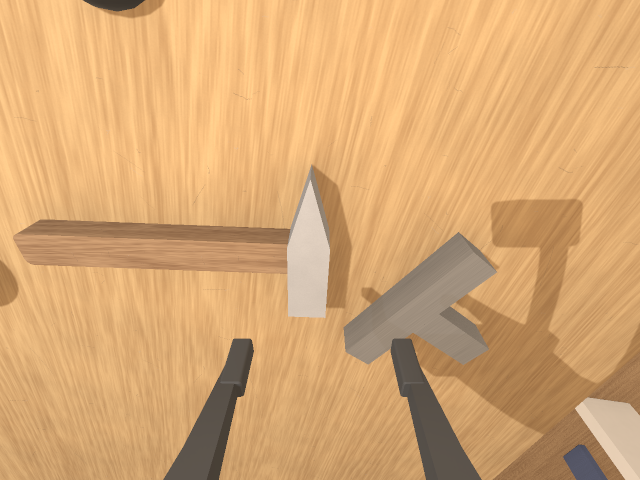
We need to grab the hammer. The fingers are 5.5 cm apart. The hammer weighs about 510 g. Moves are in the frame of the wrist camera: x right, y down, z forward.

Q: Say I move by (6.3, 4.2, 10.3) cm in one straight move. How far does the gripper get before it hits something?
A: All the way

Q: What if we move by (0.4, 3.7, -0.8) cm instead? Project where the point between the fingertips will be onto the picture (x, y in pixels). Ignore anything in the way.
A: (332, 450)

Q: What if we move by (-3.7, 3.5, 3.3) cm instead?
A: (249, 391)
